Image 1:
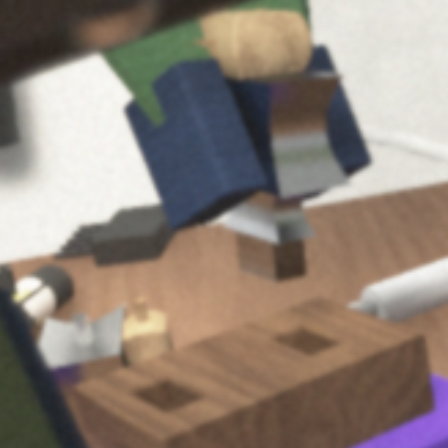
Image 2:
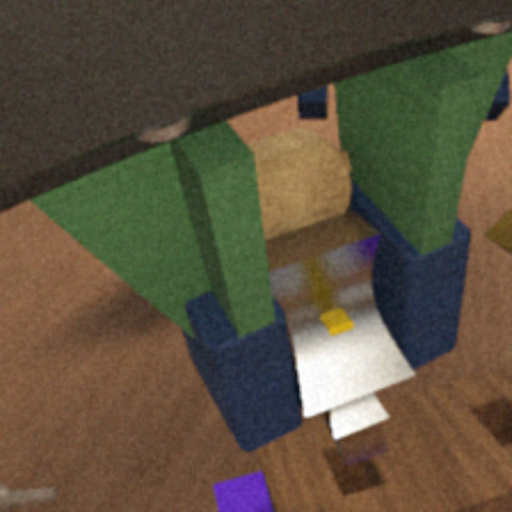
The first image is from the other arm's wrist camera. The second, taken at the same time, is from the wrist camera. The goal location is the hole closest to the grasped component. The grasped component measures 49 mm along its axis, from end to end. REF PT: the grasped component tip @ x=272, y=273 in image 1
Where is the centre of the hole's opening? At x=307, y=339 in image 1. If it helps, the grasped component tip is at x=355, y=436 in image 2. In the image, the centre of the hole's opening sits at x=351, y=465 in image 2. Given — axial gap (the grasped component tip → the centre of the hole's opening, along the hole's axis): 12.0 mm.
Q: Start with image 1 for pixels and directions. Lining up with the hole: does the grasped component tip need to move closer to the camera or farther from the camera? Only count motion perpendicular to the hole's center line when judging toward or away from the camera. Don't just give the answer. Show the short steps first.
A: Image 1: leading end at x=272, y=273, hole at x=307, y=339
Image 2: leading end at x=355, y=436, hole at x=351, y=465
Let g be the gap along the axis, d the offset away from image 1's camera, and s the offset to the right in image 1
s ≈ -4.1 mm
In image 1 it looks 14.0 mm out along the axis: 0.94 g + 0.35 d = 14.0
In image 2 it looks 4.4 mm out along the axis: 0.8 g - 0.57 d + 0.19 s = 4.4
Solving: g = 12.0 mm, d = 7.8 mm
=> closer

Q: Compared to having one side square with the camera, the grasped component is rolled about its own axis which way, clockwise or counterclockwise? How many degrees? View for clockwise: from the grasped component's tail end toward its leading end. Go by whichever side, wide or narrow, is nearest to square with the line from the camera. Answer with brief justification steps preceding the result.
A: Across its leading end, its midline runs from x=258, y=276 to x=287, y=270
Square to the camera, that would run from x=255, y=274 to x=289, y=272
So it's rolled about 30° counterclockwise
=> 30° counterclockwise

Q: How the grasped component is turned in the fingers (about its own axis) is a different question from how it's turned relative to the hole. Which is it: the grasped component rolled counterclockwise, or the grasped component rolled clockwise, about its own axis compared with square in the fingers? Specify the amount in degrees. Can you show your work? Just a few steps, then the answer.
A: Across its leading end, its midline runs from x=258, y=276 to x=287, y=270
Square in the fingers, that would run from x=259, y=277 to x=285, y=269
So it's rolled about 10° clockwise
=> 10° clockwise

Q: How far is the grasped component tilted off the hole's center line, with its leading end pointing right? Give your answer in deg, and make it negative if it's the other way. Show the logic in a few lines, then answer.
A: Leading end at x=272, y=273
30 mm back along its center line: x=258, y=117
If it were straight, that would be at x=242, y=120
The difference has a component of 15.7 px right
At about 5.41 px/mm, that's 15.7 / 5.41 = 2.9 mm
Its tail end leans asin(2.9 / 30) = 6° that way, so its leading end points left
=> -6

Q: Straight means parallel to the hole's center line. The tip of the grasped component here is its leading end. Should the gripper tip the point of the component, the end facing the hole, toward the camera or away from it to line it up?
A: Away from it

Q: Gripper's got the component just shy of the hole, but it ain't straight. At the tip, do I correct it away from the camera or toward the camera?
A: Away
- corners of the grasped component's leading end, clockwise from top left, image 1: x=241, y=270, x=270, y=264, x=305, y=276, x=275, y=283
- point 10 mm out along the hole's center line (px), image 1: x=298, y=291
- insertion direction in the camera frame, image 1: [0.12, 0.90, 0.42]
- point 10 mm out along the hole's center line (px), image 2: x=343, y=420
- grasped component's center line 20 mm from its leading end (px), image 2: x=323, y=330
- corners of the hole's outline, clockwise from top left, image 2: x=321, y=450, x=359, y=439, x=384, y=482, x=342, y=494
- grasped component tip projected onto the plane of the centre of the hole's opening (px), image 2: x=365, y=493
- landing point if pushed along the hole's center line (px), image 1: x=284, y=330
